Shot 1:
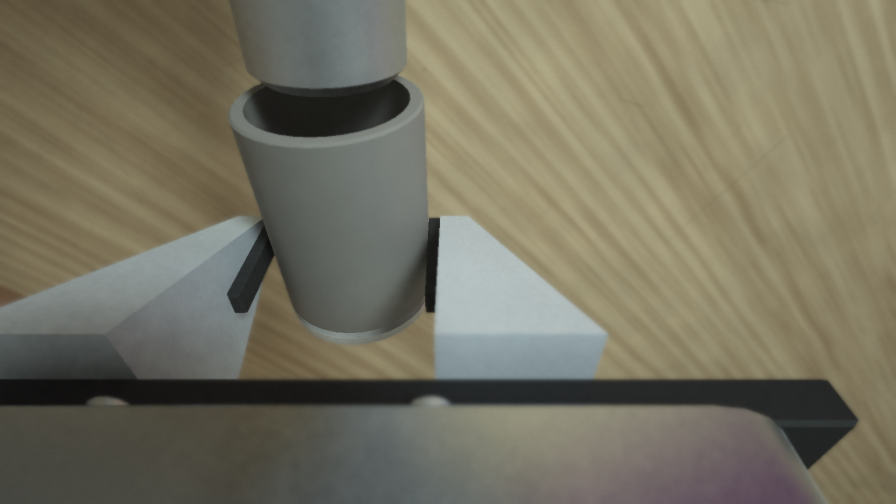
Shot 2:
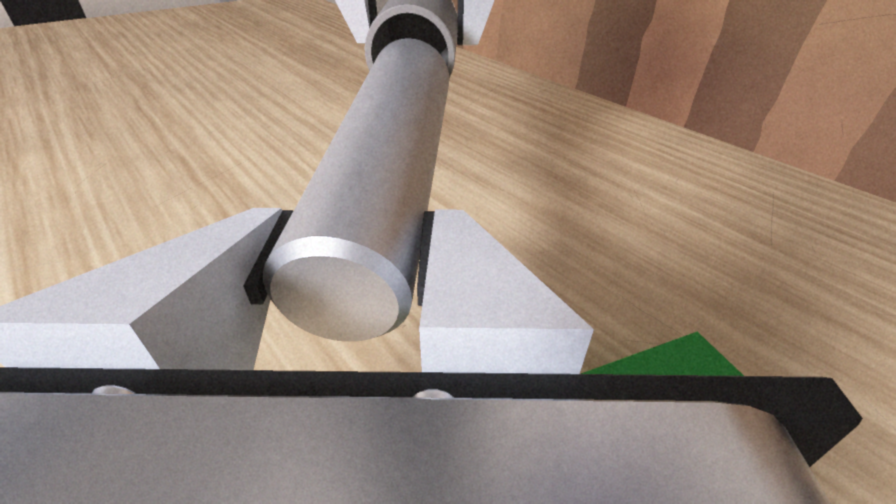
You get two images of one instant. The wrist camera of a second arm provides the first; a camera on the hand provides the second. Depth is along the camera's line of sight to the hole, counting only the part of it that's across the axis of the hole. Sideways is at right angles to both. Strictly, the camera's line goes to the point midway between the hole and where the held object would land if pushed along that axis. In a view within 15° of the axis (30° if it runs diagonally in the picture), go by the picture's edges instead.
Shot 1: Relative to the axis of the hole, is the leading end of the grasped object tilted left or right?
left
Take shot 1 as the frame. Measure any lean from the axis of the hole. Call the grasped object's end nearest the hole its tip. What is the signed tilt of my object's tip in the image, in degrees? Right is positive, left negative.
-1.9°
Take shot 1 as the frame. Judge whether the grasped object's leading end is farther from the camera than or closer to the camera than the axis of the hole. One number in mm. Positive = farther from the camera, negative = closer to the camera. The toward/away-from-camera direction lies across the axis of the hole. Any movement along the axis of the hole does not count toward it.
6.2
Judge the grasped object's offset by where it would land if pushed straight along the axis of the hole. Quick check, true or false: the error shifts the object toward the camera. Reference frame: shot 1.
False
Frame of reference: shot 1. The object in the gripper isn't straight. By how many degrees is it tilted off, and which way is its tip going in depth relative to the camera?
1.6°, tip toward the camera
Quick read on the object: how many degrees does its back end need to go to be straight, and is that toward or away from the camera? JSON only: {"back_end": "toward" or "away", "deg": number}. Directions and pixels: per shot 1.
{"back_end": "toward", "deg": 1.6}
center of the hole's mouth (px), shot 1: x=328, y=99
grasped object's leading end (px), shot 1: x=330, y=73
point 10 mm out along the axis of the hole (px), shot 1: x=316, y=31
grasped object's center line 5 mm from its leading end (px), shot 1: x=326, y=41
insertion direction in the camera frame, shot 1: [0.00, 0.75, 0.66]
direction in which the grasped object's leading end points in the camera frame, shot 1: [-0.02, 0.77, 0.63]
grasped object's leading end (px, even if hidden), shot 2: x=412, y=76
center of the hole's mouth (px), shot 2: x=409, y=55
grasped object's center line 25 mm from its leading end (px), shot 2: x=401, y=108
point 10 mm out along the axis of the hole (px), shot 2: x=406, y=65
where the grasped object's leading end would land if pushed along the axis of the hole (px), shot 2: x=412, y=75
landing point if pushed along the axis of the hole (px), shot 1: x=332, y=84
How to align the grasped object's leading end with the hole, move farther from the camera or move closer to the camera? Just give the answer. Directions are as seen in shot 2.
closer
